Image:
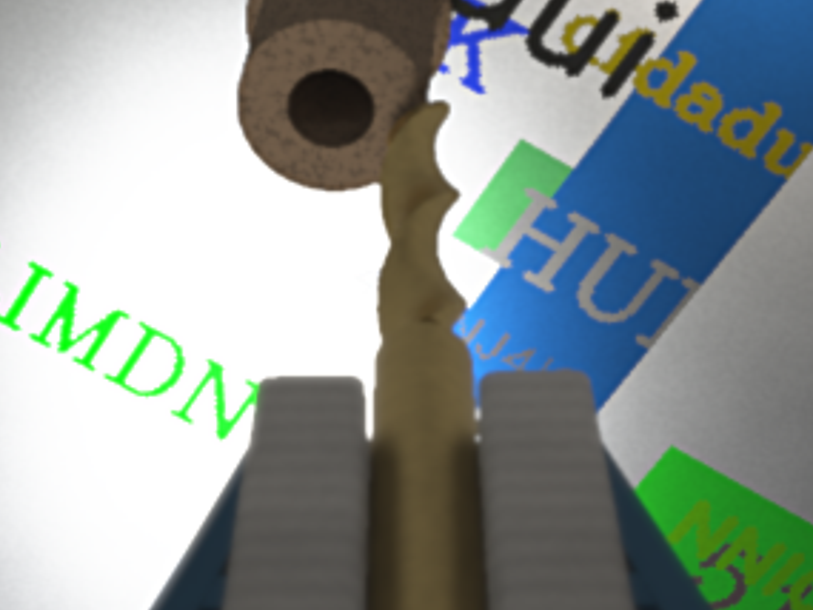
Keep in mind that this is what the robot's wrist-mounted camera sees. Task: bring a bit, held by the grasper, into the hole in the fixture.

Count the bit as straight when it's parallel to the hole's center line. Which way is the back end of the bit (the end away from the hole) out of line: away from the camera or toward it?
Toward it
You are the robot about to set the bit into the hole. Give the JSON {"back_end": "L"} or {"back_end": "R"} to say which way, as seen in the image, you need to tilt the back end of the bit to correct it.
{"back_end": "L"}
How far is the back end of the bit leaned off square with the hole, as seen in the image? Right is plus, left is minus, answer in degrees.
3°
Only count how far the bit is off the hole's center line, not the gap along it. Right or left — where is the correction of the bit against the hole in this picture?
Left
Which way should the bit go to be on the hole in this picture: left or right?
left
